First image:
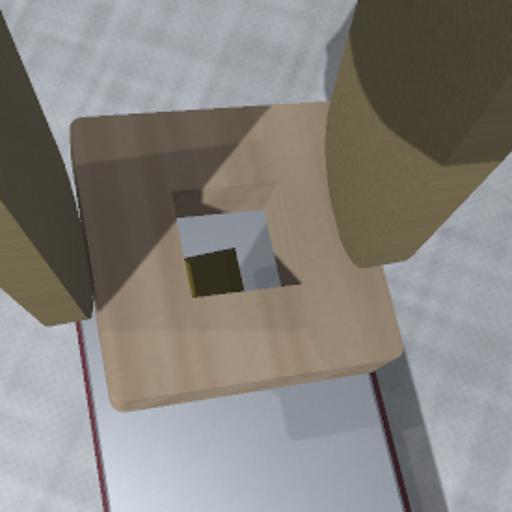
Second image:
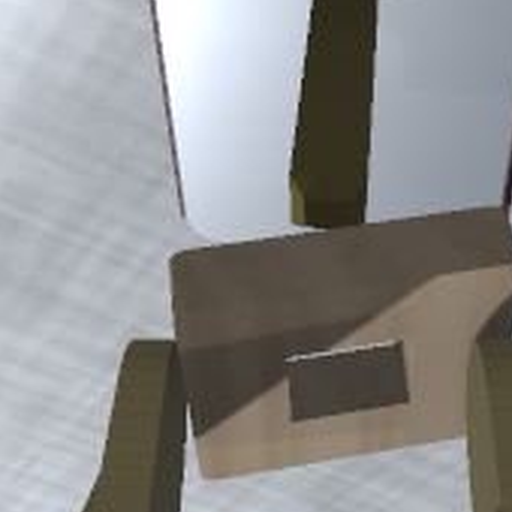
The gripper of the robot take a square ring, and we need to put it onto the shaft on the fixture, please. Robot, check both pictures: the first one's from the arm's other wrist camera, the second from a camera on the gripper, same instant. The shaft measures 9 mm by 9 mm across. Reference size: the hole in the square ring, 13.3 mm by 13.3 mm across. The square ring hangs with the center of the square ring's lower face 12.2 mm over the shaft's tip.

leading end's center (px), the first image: [224, 261]
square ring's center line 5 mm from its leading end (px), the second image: [347, 361]
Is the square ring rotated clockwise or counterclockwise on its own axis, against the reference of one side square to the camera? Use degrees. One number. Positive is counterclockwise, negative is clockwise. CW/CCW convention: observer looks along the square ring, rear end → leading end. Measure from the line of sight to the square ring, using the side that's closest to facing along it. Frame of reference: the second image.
-7
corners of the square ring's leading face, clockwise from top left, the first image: [69, 152], [320, 133], [380, 371], [111, 415]
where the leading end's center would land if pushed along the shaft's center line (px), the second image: [345, 232]
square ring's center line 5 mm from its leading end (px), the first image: [232, 245]
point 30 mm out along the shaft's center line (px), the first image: [188, 176]
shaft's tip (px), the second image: [326, 215]
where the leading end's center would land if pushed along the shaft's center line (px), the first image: [229, 292]
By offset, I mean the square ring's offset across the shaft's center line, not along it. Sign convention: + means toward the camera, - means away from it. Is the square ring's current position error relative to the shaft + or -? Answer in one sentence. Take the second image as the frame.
The error is -.
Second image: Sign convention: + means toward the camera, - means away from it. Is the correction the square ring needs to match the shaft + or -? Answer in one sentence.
The correction is +.
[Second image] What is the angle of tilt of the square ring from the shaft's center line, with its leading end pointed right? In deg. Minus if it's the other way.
-14
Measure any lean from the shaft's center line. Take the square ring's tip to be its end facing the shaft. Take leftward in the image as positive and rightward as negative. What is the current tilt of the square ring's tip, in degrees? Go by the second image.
14°
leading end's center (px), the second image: [339, 320]
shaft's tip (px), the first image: [210, 276]
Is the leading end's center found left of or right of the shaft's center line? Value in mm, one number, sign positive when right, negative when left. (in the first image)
2
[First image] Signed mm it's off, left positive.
-2 mm
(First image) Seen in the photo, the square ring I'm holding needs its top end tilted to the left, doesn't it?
Yes
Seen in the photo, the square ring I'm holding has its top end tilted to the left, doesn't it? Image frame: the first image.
No
